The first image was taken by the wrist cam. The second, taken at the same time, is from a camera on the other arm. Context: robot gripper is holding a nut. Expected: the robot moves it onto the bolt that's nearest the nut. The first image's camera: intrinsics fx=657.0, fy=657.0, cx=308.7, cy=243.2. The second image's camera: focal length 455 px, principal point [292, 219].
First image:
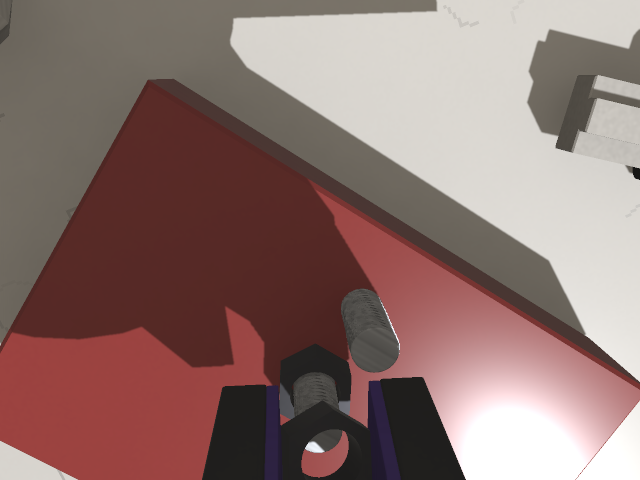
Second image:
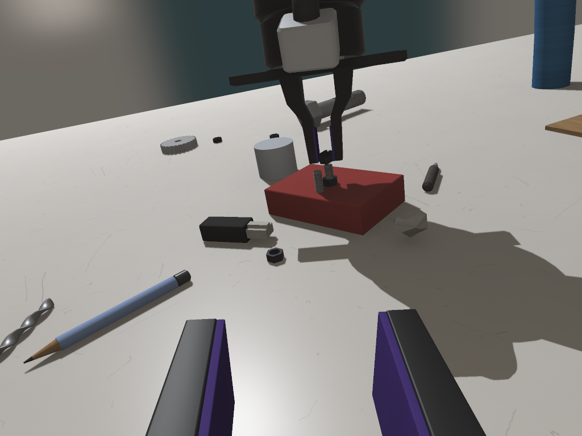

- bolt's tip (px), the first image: [318, 432]
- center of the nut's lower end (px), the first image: [320, 447]
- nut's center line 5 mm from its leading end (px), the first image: [331, 460]
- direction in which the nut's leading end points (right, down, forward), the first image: [-0.23, 0.01, 0.97]
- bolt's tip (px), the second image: [328, 164]
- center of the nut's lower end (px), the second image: [327, 160]
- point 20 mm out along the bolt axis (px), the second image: [324, 137]
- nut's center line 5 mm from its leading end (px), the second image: [324, 154]
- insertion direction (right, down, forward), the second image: [0.16, 0.89, 0.42]
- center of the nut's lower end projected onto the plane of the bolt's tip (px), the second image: [328, 164]
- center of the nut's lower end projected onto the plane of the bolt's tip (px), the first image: [318, 432]
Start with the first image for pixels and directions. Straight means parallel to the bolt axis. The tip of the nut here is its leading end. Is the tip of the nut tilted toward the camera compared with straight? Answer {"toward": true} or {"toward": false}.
{"toward": false}
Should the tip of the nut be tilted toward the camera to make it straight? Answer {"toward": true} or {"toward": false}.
{"toward": true}
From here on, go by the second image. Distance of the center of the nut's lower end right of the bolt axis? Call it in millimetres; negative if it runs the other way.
0.0
